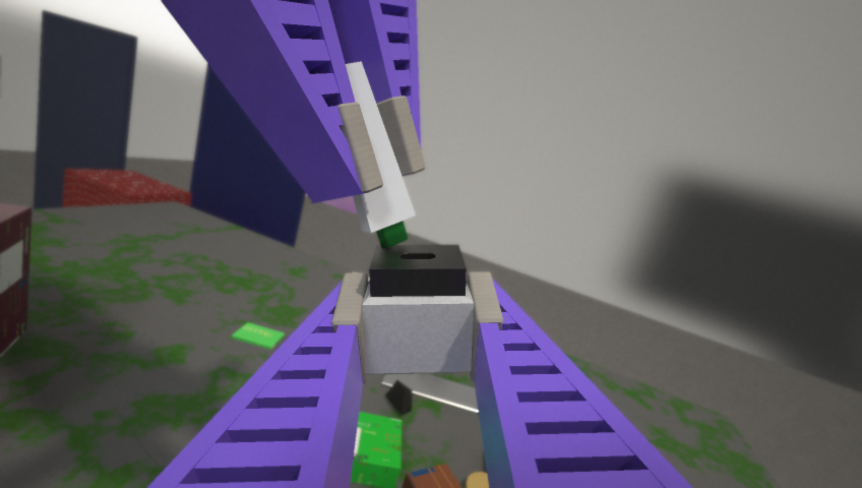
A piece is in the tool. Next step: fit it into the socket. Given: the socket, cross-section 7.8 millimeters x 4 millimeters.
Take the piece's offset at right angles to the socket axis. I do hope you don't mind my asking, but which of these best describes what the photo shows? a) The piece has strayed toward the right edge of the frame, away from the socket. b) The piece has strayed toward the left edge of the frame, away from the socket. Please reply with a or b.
b
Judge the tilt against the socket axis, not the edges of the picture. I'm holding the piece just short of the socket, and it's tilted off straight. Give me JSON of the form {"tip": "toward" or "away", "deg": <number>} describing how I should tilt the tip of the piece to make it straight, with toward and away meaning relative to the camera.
{"tip": "away", "deg": 4}
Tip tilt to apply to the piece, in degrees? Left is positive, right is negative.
+15°
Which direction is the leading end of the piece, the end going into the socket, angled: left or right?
right
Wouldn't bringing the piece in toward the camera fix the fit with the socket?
Yes
